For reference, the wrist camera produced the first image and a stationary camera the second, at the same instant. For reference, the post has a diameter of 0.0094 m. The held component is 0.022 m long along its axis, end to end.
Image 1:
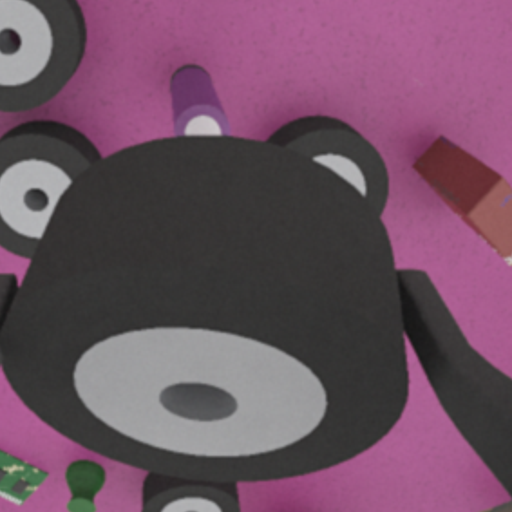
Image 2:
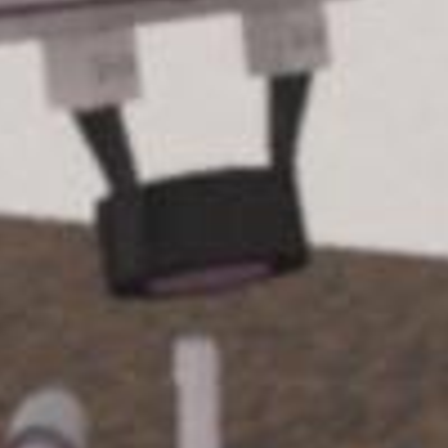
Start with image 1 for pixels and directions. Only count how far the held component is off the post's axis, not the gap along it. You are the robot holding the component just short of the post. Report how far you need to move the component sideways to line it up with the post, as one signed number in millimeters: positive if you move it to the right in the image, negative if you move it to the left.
+2.7 mm
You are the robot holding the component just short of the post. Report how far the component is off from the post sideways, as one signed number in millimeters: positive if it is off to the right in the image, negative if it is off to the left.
-2.7 mm
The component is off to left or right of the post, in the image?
Left
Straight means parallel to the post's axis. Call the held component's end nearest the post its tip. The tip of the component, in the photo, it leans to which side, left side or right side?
right
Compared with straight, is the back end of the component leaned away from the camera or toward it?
Away from the camera
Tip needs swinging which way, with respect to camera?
Away from the camera.
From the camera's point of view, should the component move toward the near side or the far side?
Toward the far side.
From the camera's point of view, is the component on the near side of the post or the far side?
The near side.
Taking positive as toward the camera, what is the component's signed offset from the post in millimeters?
+2.6 mm
